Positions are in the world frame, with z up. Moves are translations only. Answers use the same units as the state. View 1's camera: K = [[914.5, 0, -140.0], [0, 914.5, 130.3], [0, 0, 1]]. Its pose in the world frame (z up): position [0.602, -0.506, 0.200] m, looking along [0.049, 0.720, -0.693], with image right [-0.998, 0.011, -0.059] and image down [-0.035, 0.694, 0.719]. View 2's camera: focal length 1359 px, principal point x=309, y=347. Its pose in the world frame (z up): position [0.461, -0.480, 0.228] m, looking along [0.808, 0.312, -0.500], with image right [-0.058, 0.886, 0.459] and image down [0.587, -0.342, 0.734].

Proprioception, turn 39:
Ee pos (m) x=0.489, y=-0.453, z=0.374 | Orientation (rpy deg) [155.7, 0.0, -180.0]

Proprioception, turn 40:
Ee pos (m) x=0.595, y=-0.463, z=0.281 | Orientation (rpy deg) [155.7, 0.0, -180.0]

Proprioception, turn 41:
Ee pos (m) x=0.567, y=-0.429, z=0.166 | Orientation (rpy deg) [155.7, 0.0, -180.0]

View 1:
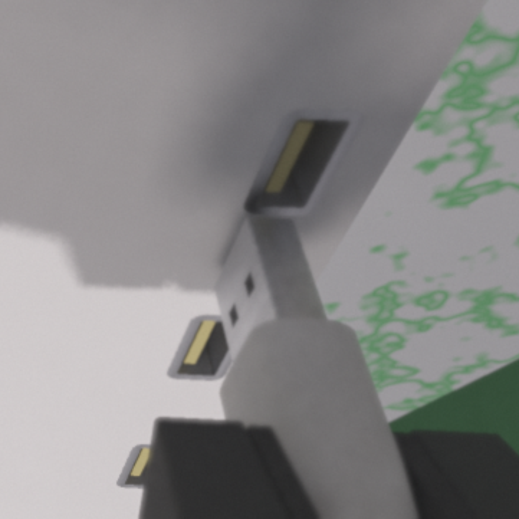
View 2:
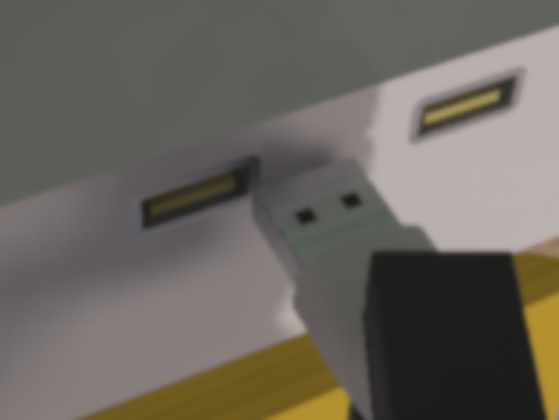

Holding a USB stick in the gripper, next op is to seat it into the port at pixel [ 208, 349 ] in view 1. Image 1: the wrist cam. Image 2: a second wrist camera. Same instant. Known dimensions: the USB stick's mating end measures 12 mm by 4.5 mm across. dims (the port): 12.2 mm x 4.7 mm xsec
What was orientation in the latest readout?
[155.7, 0.0, -180.0]
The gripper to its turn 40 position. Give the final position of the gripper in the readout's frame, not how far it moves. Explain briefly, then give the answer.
Now at x=0.567, y=-0.429, z=0.166
Move by x=0.028, y=-0.034, z=0.115
x: 0.567 + 0.028 = 0.595
y: -0.429 - 0.034 = -0.463
z: 0.166 + 0.115 = 0.281
Final answer: x=0.595, y=-0.463, z=0.281
